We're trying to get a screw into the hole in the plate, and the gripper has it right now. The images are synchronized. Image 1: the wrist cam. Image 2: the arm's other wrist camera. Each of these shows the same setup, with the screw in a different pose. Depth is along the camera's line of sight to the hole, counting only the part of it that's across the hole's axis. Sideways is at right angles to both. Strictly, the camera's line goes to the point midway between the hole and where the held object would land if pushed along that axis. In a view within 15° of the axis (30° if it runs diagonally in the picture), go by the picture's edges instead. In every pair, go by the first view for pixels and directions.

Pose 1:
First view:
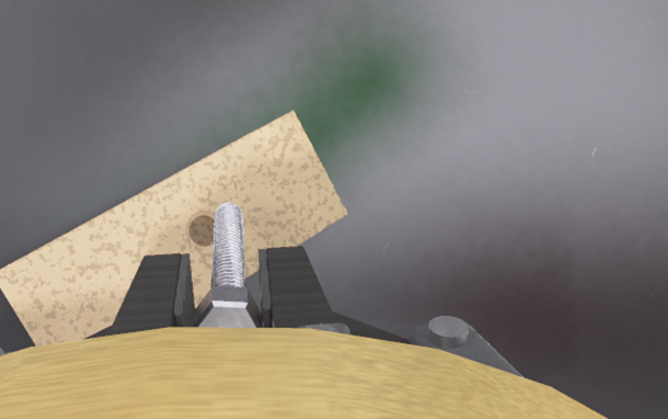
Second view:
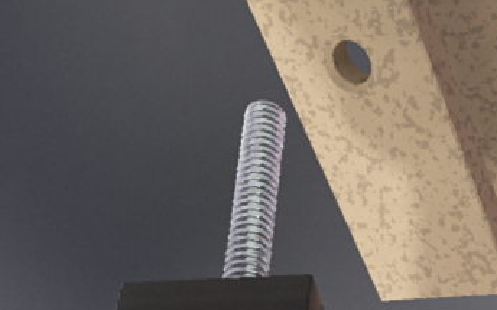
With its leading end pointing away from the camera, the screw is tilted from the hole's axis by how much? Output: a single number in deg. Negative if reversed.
22
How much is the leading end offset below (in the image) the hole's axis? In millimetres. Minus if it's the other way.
-2.4
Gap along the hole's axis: 19.7 mm

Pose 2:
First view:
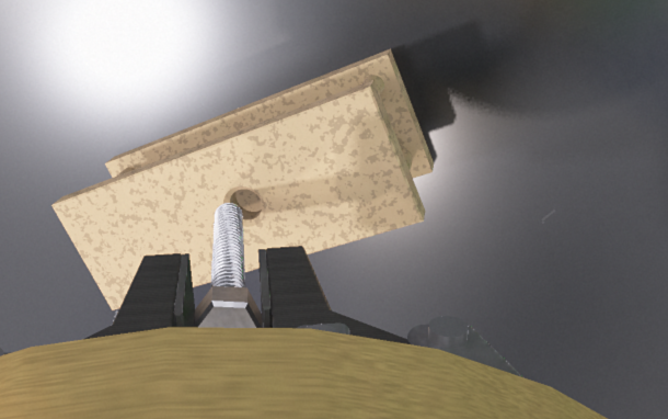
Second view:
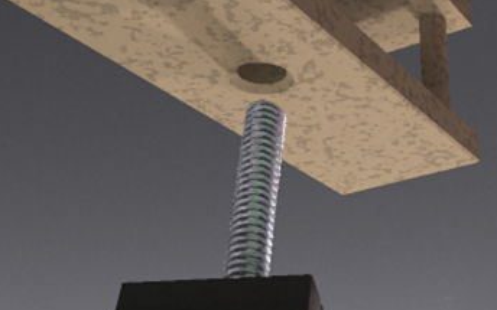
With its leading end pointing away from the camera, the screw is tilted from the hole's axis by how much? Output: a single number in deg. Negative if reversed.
12
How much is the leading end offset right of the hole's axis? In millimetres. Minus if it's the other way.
-1.6
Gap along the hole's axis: 4.5 mm
